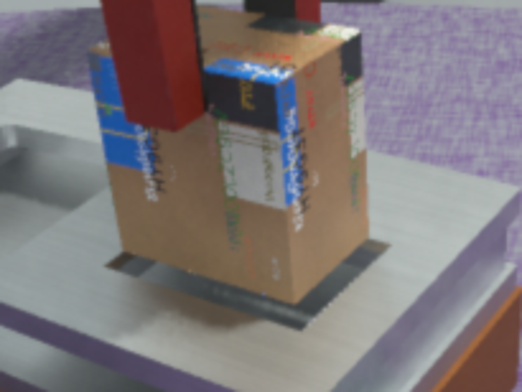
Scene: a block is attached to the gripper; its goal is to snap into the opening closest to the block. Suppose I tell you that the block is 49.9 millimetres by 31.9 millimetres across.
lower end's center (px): (244, 244)
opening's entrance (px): (246, 254)
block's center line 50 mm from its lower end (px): (222, 47)
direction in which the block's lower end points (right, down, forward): [0.05, 0.75, 0.66]
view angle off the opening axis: 58°
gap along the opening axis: 2.0 mm
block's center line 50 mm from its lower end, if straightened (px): (222, 47)
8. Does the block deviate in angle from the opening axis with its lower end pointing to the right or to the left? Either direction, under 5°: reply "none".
none
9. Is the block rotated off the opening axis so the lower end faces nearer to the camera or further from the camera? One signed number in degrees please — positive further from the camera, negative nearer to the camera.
0
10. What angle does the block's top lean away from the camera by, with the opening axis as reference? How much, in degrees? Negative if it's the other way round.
0
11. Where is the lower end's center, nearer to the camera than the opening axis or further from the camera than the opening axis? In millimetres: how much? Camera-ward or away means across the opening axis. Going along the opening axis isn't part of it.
further, 1.7 mm
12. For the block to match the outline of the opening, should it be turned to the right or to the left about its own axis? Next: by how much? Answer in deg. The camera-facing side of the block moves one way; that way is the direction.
0°
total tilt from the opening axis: 0°
